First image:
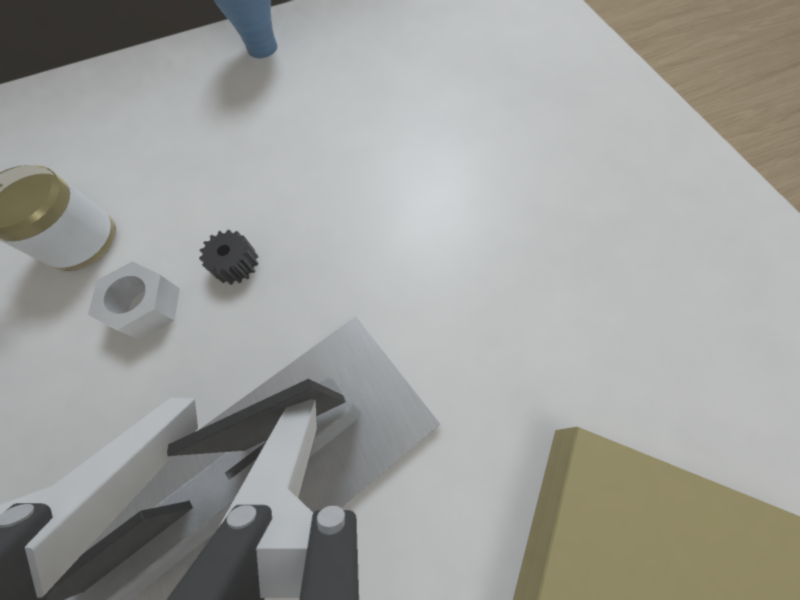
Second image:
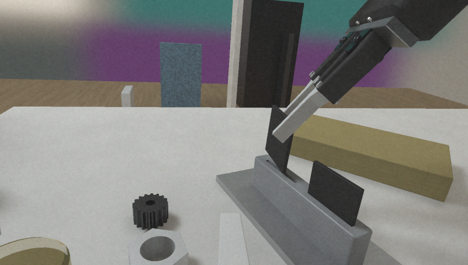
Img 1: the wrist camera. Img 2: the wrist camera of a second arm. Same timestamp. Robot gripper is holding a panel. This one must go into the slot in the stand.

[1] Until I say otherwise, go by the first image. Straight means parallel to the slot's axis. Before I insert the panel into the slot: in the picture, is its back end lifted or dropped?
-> Dropped
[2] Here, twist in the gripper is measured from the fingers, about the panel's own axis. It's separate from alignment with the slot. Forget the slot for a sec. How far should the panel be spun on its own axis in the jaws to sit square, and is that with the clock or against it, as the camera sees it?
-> 25 degrees with the clock
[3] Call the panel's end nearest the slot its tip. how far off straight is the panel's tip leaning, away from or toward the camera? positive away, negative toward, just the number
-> -2°
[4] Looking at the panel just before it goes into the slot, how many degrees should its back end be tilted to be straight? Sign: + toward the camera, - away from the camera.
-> +2°
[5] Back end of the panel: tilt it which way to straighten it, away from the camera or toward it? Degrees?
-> Toward the camera, 2°
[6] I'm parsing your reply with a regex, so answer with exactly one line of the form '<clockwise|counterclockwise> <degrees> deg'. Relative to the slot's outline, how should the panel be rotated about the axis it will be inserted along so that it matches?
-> counterclockwise 13 deg
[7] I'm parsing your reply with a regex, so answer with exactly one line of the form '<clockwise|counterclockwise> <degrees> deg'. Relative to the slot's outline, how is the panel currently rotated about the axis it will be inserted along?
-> clockwise 13 deg
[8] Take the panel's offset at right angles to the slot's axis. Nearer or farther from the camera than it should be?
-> nearer
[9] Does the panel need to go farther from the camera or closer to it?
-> Farther from the camera, by 7.2 mm.
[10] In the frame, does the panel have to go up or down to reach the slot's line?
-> It has to go down in the frame.
